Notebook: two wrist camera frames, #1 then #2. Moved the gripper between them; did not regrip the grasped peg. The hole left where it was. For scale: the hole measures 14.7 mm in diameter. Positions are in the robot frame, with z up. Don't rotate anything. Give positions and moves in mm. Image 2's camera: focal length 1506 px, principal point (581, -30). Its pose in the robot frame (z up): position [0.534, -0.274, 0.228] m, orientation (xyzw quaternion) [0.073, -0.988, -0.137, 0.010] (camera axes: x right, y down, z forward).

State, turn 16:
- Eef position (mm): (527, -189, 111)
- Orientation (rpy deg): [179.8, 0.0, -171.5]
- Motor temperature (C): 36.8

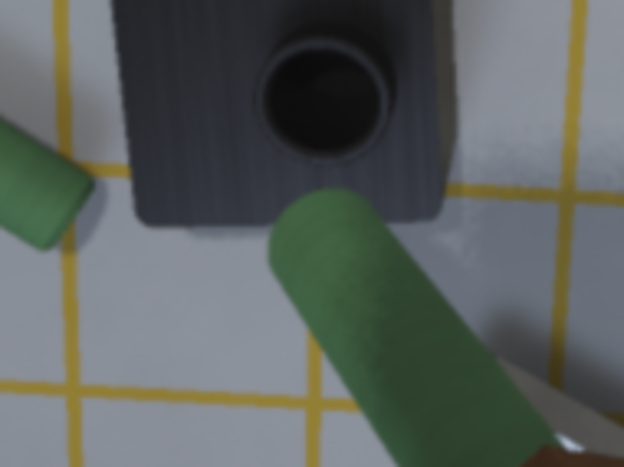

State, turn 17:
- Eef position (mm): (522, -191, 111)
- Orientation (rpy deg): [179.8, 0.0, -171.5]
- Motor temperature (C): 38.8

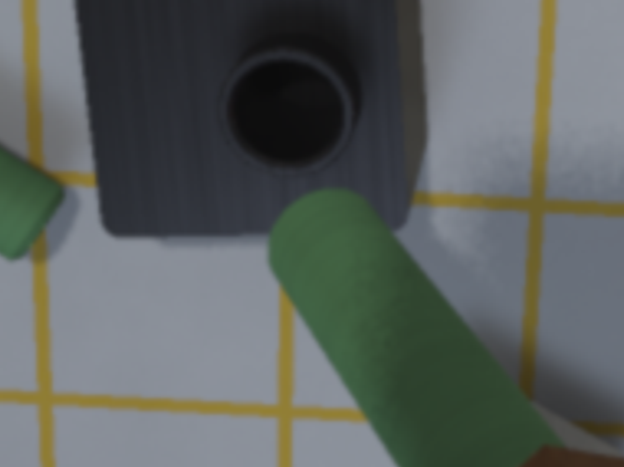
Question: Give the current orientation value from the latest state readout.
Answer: [179.8, 0.0, -171.5]
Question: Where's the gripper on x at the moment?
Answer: 522
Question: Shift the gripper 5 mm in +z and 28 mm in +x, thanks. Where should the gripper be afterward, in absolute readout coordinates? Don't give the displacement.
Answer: (550, -191, 116)
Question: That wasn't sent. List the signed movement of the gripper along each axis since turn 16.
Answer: (-5, -2, 0)
